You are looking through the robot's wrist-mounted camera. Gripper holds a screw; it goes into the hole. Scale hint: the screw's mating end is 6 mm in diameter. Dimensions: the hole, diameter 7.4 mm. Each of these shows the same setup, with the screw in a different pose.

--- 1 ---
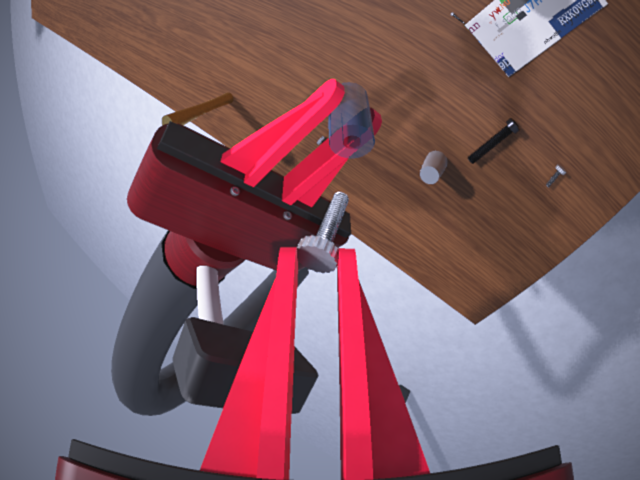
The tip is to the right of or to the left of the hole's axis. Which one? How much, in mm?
Left, 5.3 mm
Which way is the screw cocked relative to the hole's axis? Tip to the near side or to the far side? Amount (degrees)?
Far side, 9°
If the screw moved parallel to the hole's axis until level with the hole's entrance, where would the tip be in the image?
(339, 156)
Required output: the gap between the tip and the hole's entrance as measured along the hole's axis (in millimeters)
22.2 mm

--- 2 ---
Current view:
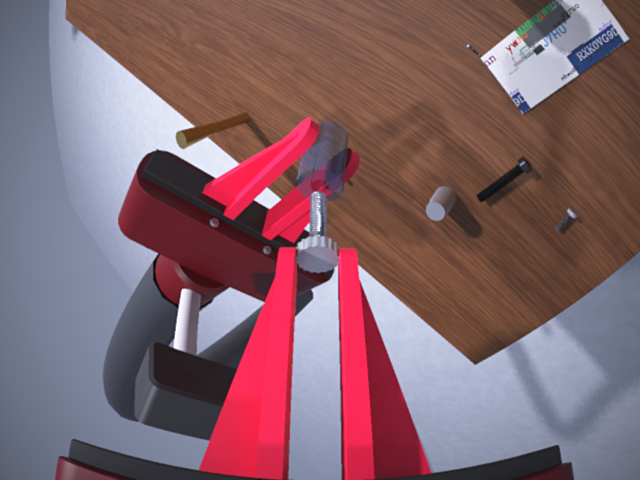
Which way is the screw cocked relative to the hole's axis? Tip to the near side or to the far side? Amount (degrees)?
Far side, 7°
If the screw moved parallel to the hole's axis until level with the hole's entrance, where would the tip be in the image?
(319, 187)
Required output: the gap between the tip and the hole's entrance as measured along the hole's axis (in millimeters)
4.8 mm

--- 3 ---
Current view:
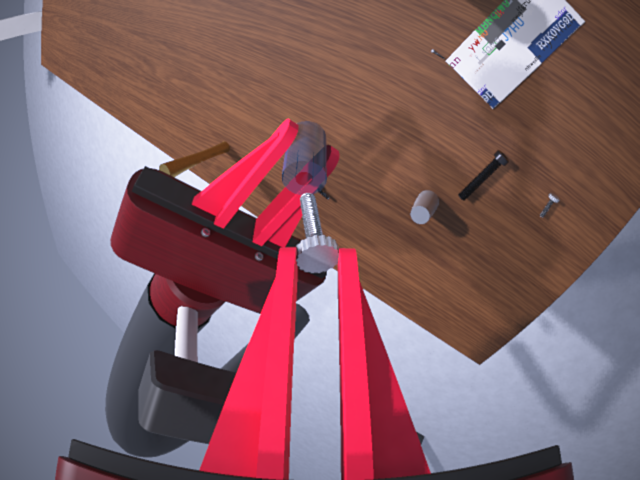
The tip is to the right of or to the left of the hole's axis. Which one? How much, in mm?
Right, 1.7 mm
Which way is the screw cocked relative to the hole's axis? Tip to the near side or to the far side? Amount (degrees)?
Far side, 3°
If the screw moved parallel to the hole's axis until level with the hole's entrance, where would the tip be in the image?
(308, 178)
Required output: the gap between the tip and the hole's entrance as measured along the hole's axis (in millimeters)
12.2 mm

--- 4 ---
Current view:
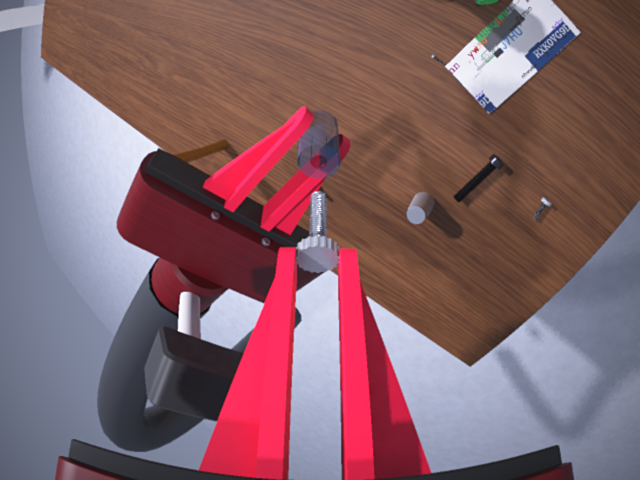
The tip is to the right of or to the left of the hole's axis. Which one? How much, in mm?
0.0 mm
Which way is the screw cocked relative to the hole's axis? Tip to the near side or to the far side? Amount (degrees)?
0°
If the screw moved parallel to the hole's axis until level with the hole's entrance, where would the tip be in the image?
(319, 162)
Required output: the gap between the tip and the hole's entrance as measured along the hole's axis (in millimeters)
22.6 mm

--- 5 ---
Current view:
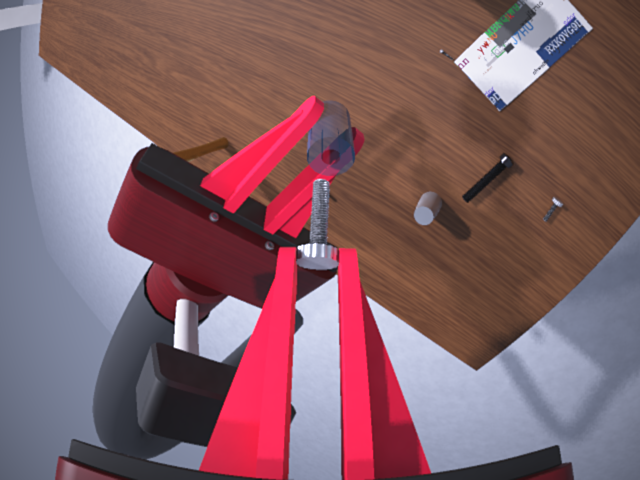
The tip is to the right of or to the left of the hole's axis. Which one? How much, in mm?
Left, 3.7 mm
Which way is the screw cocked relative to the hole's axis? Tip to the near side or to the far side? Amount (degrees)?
Near side, 19°
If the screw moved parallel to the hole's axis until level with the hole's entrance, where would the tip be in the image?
(321, 162)
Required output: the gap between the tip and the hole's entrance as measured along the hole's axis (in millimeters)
12.4 mm
